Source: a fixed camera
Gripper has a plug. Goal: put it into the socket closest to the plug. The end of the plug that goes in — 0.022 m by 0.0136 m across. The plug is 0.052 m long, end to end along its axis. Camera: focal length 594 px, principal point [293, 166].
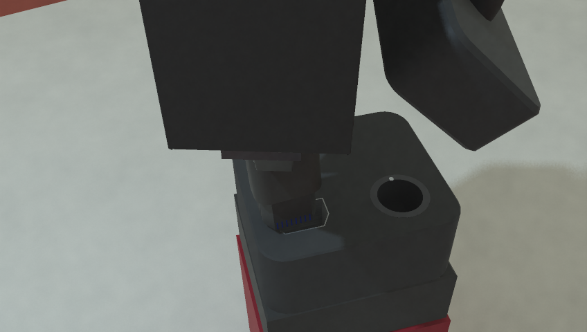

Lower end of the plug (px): [289, 214]
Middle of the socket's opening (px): [300, 216]
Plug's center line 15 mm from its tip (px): [285, 186]
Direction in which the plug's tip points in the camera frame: [0.08, 0.76, 0.65]
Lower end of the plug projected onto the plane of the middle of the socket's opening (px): [289, 218]
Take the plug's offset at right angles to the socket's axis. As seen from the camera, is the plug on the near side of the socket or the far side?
near
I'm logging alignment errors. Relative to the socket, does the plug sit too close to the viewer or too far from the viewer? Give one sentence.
It sits too close to the viewer.
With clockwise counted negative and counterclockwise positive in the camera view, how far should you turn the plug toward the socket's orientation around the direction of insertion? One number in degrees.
-3°
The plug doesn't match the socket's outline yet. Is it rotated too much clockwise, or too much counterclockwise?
It's rotated too much counterclockwise.
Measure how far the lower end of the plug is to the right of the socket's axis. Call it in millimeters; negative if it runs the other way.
-4.3
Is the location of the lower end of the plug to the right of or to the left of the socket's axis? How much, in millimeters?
4.3 mm left
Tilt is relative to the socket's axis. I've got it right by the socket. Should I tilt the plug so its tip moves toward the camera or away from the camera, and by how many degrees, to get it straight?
Tip away from the camera, 3°
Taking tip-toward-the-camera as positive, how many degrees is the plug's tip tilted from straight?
3 degrees
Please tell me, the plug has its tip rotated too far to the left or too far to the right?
Too far to the right.
